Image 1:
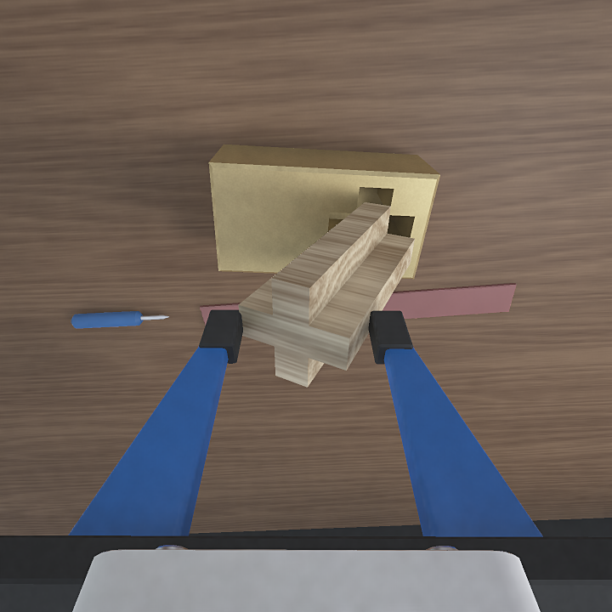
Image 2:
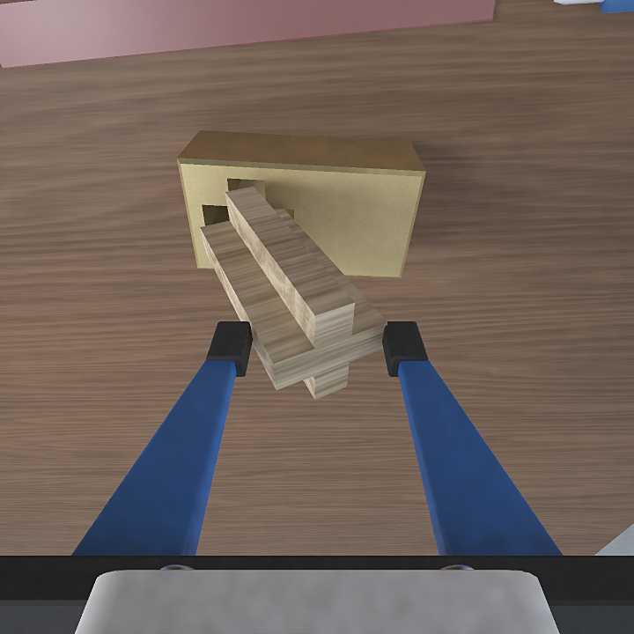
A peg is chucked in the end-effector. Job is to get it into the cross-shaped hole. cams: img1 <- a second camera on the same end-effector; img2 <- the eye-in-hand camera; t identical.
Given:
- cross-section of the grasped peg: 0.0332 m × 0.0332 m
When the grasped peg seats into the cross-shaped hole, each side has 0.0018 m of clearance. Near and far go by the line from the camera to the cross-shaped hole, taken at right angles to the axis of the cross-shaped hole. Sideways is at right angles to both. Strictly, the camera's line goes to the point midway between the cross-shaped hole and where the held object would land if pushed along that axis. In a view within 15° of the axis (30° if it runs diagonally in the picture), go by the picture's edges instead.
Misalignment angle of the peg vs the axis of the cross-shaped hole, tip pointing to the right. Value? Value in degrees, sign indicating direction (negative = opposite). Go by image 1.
24

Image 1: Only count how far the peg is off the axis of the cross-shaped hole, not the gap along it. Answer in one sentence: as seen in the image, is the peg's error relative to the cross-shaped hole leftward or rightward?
Its error is leftward.

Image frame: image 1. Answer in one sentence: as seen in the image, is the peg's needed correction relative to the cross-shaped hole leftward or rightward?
Its needed correction is rightward.

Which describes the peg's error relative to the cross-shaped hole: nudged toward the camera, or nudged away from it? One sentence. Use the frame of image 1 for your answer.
It's nudged away from the camera.

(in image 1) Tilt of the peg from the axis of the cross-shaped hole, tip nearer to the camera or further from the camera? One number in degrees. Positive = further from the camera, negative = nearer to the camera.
14

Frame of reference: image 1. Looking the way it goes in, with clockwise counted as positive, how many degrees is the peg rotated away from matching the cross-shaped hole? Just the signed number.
-3

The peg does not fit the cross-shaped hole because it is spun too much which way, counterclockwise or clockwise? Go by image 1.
counterclockwise
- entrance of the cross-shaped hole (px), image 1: [370, 230]
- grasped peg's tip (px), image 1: [372, 243]
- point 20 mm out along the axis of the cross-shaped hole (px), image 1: [378, 250]
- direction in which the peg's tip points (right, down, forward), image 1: [0.45, -0.48, 0.76]
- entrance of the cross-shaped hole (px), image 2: [249, 223]
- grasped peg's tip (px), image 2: [245, 230]
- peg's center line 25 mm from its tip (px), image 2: [268, 263]
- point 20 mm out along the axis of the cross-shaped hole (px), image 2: [241, 248]
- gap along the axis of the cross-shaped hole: 9 mm
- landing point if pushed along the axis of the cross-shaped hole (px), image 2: [248, 218]
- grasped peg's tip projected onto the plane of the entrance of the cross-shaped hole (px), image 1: [369, 234]
